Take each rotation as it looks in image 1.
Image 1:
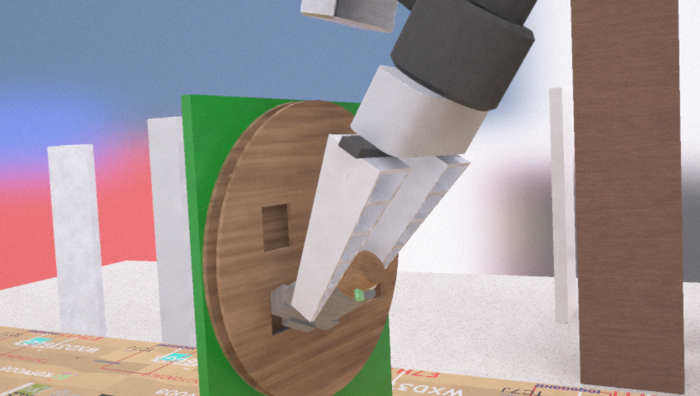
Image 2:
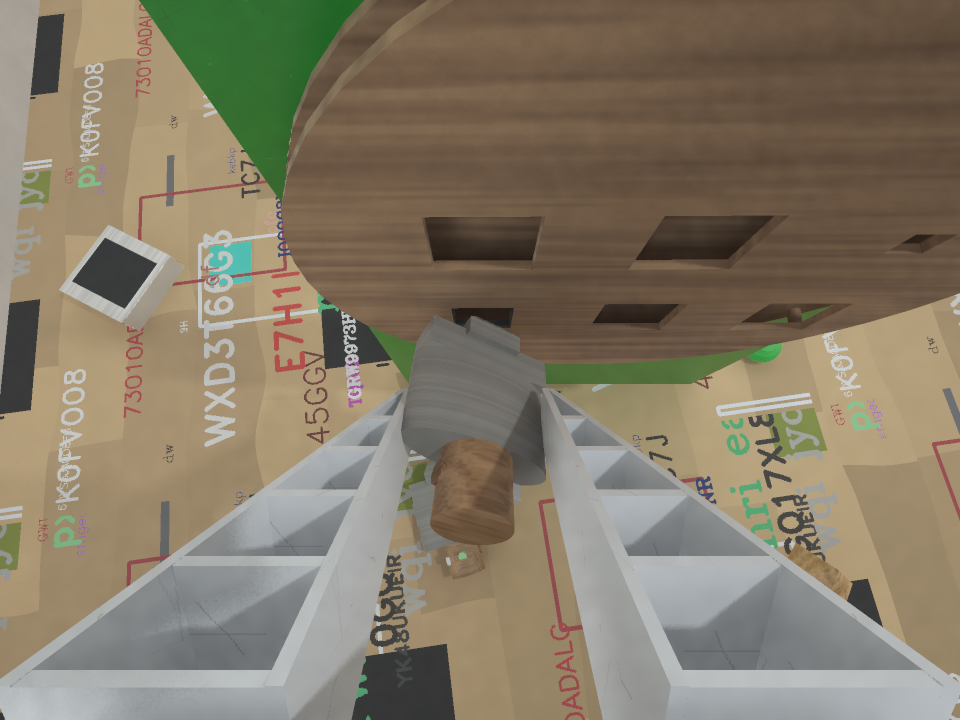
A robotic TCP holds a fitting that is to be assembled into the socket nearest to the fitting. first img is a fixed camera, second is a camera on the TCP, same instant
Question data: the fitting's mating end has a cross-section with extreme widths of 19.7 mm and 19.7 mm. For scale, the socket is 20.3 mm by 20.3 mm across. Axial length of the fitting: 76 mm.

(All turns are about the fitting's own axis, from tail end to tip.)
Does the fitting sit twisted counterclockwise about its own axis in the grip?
No

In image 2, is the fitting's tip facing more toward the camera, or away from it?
Away
